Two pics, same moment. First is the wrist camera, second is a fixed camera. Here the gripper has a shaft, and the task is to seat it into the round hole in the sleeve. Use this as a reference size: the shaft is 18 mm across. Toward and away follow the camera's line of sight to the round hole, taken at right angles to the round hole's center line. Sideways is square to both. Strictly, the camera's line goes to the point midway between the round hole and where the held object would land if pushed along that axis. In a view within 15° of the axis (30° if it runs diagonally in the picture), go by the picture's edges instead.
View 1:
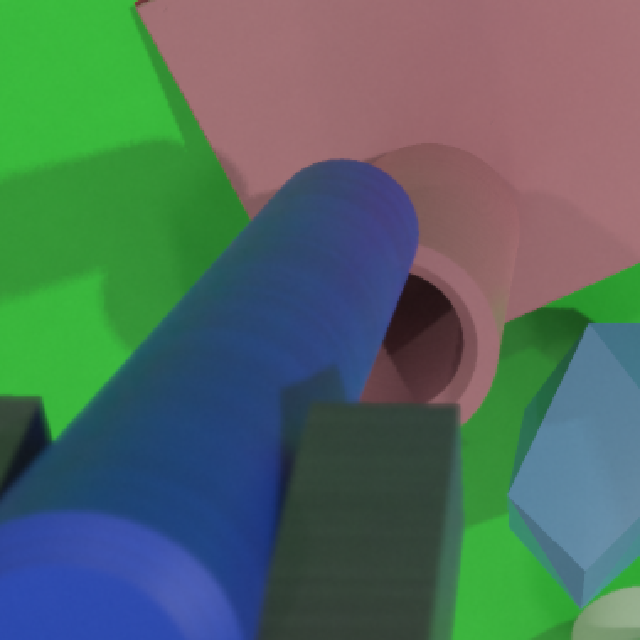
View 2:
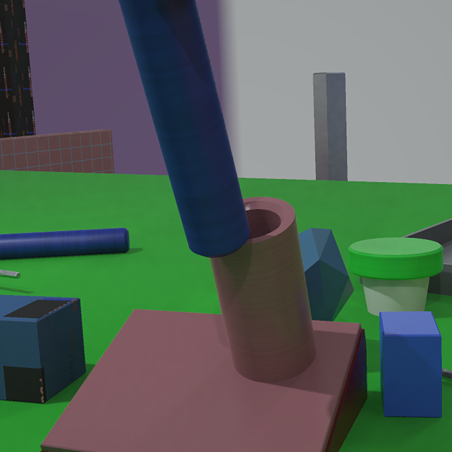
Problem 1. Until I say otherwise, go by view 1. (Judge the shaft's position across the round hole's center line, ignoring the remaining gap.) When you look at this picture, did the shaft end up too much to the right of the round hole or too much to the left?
left

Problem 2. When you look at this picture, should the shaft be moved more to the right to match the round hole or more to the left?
right

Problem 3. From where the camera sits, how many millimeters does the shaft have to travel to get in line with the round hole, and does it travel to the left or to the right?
10.6 mm, to the right

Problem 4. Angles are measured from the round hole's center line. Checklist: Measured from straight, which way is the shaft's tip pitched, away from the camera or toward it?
The tip is pitched 2.2° away from the camera.

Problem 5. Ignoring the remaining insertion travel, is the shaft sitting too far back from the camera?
No.

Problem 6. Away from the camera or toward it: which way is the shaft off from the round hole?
toward
